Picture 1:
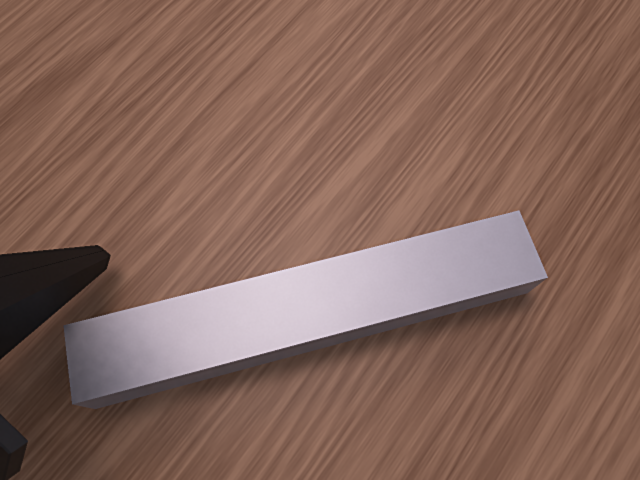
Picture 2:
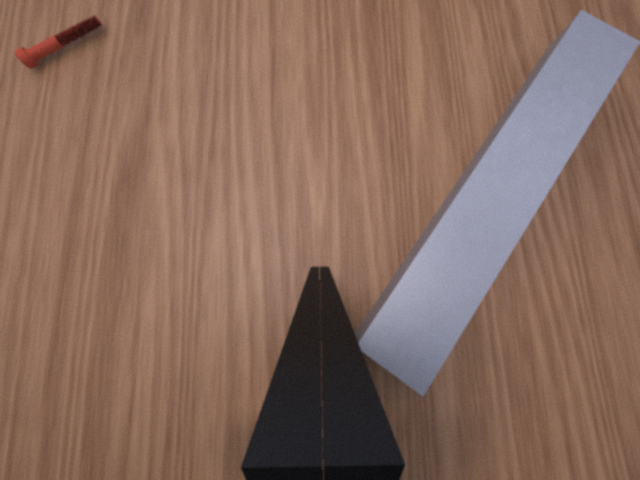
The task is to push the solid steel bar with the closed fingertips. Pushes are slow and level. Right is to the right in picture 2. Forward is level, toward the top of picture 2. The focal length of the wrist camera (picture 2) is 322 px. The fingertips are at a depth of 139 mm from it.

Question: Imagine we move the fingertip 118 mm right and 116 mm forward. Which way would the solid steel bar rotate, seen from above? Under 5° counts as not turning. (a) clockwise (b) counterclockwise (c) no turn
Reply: c

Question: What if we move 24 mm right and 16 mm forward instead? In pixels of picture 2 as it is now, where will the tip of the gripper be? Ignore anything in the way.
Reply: (375, 235)
